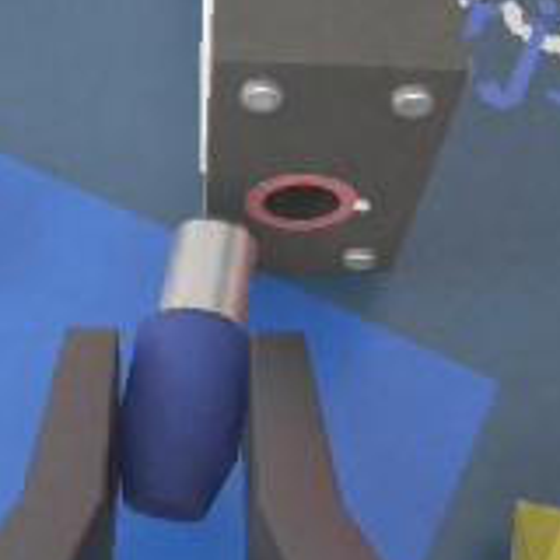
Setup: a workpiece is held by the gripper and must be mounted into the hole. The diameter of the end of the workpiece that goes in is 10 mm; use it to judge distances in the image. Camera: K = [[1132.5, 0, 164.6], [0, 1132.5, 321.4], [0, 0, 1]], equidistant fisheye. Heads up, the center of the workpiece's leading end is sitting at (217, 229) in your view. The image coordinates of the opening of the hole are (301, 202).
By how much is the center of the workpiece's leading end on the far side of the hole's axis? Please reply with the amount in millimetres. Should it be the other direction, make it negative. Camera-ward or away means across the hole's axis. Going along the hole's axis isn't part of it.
-11.4

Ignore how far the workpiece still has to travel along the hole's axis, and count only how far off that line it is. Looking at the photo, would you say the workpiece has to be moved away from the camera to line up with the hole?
Yes

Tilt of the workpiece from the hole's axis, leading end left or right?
Right

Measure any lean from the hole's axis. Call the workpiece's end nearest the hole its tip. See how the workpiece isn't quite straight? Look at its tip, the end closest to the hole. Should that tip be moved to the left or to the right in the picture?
Left

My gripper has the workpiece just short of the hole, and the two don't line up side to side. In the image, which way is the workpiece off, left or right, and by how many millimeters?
Left, 10.5 mm
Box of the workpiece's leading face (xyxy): [188, 215, 246, 243]
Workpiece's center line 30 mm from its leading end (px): (171, 472)
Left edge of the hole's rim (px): (262, 203)
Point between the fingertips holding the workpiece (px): (183, 389)
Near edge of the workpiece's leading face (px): (216, 215)
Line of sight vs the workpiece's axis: 63°
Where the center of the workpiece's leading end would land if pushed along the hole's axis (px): (218, 159)
